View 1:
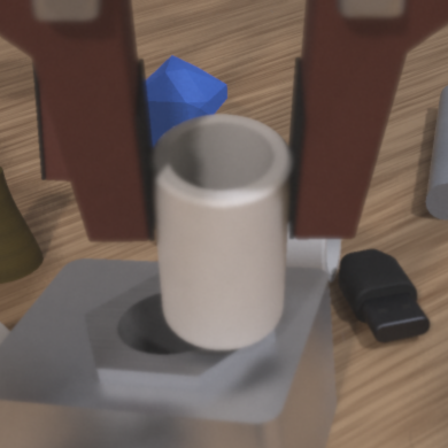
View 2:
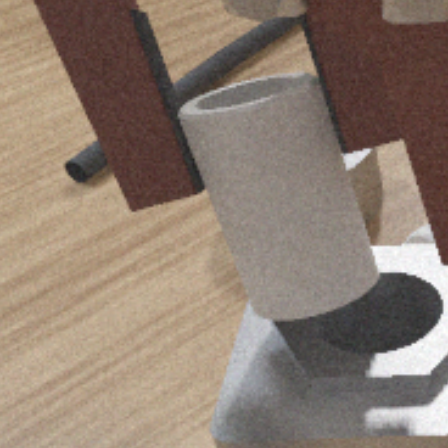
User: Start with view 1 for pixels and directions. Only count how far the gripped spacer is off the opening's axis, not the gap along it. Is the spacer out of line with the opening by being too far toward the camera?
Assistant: Yes

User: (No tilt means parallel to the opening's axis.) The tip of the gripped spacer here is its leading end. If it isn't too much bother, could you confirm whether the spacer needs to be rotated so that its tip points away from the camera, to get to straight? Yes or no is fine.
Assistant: No

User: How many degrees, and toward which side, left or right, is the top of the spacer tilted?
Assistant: 4 degrees, right

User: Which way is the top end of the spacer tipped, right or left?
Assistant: It's tipped right.

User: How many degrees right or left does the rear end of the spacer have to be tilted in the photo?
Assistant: 4° left.

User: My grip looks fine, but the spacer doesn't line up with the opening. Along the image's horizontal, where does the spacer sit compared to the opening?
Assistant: To the right of it.
